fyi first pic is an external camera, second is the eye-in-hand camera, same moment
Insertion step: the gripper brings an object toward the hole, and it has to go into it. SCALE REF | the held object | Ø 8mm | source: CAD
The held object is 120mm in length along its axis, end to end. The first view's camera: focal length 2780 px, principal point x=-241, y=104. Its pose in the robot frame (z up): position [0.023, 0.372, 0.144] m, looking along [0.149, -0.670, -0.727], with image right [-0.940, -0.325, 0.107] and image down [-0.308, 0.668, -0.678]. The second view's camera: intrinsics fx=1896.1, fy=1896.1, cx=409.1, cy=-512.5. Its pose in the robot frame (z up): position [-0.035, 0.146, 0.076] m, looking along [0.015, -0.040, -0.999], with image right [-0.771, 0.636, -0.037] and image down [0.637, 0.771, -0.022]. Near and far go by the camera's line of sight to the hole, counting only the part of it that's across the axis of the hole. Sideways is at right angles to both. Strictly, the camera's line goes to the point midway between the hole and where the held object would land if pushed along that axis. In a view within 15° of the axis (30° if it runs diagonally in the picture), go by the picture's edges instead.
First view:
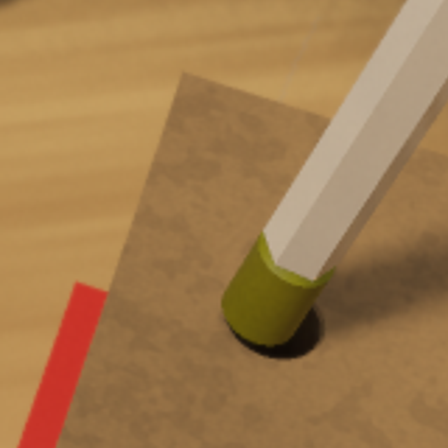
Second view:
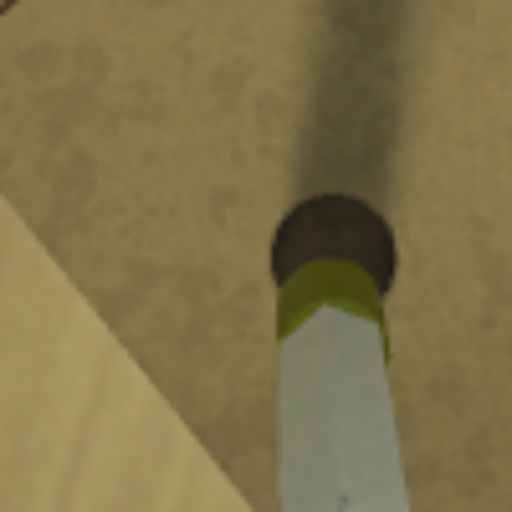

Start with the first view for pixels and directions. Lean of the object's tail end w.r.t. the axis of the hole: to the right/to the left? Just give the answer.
right
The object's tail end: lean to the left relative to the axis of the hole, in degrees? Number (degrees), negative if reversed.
-8
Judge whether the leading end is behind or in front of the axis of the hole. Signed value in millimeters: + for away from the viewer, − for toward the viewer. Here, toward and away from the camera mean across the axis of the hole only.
-2
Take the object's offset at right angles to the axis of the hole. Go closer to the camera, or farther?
Farther.
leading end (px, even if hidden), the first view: x=255, y=318
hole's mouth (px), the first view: x=274, y=319
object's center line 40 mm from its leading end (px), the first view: x=421, y=61
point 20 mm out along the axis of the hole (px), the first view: x=325, y=189
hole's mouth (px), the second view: x=333, y=260
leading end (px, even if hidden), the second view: x=328, y=308
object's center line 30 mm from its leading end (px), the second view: x=342, y=469
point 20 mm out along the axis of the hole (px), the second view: x=309, y=378
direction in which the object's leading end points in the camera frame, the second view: [-0.07, 0.11, 0.99]
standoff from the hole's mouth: 2 mm
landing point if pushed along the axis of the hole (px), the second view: x=330, y=299
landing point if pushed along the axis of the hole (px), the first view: x=251, y=328
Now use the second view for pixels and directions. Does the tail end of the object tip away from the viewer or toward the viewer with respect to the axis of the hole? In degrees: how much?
toward, 6°
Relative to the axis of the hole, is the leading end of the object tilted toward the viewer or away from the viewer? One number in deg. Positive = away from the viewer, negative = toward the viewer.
6
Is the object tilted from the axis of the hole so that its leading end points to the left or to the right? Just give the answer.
left
